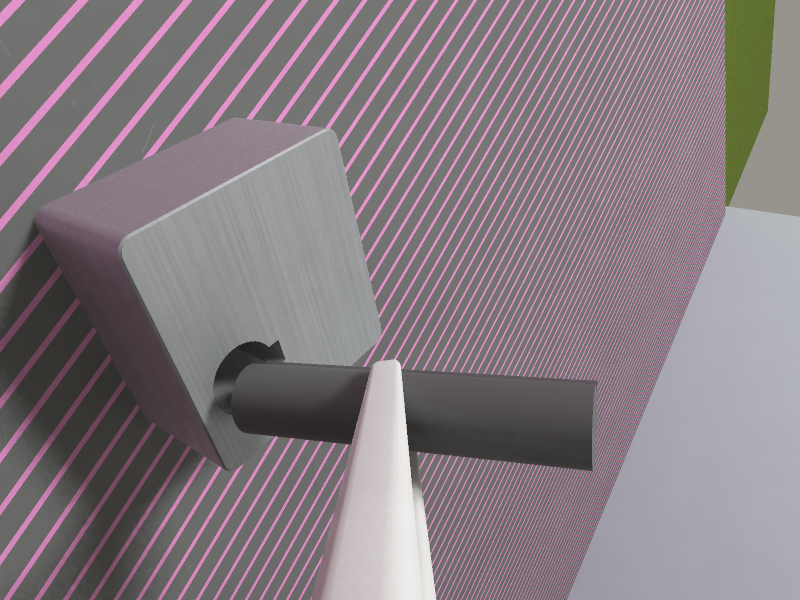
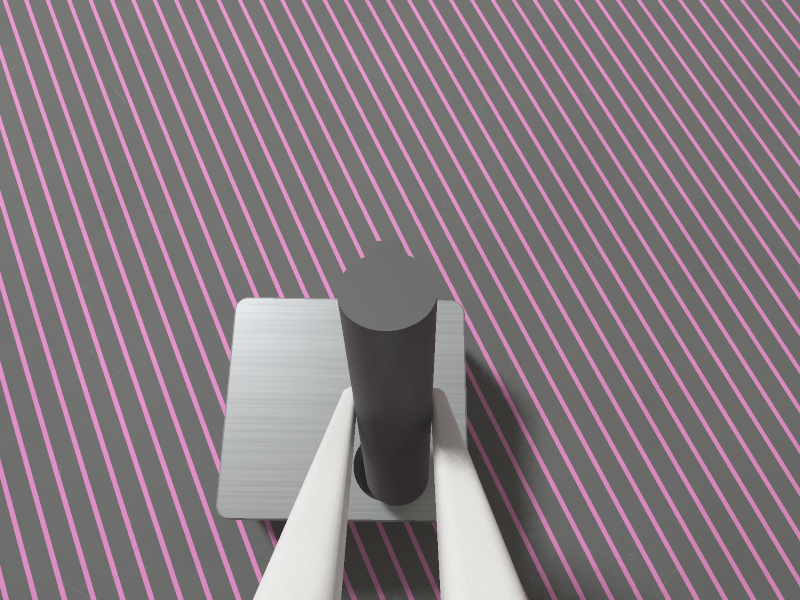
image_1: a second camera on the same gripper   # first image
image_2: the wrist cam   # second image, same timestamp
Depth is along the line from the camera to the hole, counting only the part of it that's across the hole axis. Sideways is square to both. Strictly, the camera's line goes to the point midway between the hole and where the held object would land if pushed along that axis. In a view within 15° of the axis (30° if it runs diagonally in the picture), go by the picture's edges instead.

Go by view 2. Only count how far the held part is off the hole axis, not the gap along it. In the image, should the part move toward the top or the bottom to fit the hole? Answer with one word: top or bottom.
top

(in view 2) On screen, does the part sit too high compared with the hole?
No

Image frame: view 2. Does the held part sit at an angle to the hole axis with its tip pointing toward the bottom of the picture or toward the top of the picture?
down

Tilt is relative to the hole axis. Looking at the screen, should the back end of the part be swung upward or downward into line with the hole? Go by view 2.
downward

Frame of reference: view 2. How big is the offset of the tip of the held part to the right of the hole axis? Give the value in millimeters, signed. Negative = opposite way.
2.9

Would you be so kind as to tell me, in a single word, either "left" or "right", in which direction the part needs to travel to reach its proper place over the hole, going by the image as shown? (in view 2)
left

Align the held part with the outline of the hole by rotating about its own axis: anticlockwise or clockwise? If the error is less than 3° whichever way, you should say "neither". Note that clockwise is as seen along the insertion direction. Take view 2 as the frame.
neither

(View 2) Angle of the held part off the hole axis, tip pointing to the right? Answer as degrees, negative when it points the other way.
2

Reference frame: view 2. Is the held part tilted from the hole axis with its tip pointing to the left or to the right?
right
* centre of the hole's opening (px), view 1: [246, 378]
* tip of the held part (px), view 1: [252, 398]
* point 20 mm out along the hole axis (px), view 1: [296, 403]
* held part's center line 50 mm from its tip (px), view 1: [432, 413]
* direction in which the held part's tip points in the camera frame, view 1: [-0.94, -0.02, 0.35]
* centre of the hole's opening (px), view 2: [387, 465]
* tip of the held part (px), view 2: [397, 474]
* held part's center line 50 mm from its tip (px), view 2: [392, 390]
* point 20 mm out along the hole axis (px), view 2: [387, 462]
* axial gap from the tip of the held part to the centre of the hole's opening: 4.5 mm
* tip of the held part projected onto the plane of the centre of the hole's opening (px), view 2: [397, 475]
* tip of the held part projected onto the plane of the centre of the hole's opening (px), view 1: [241, 392]
